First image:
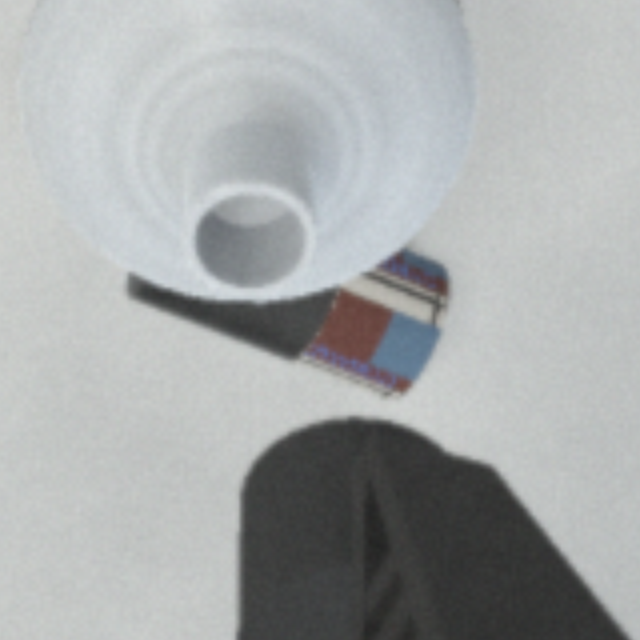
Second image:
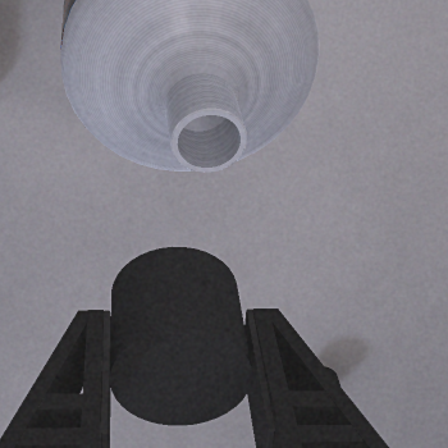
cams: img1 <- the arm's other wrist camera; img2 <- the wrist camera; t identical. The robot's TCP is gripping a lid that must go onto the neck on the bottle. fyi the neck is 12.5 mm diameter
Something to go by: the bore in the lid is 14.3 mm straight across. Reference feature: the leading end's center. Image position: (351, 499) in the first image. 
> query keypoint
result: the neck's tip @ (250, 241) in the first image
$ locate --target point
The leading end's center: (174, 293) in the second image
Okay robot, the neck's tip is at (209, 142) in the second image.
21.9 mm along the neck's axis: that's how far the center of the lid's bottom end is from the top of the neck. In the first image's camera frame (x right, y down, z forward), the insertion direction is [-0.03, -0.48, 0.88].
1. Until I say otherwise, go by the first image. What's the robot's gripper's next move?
Move the lid 7 mm to the left and 11 mm toward the viewer. Then guide it straight on.
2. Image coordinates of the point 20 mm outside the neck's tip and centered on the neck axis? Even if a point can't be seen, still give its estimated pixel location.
(251, 379)
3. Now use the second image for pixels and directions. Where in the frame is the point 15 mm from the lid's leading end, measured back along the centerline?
(180, 378)
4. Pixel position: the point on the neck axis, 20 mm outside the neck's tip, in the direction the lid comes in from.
(227, 221)
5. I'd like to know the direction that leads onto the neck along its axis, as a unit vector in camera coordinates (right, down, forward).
[-0.05, -0.51, 0.86]
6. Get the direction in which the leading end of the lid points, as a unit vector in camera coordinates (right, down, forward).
[-0.01, -0.51, 0.86]
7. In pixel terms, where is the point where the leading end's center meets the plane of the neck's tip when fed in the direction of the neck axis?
(162, 199)
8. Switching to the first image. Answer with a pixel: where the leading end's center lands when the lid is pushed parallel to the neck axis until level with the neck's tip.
(336, 338)
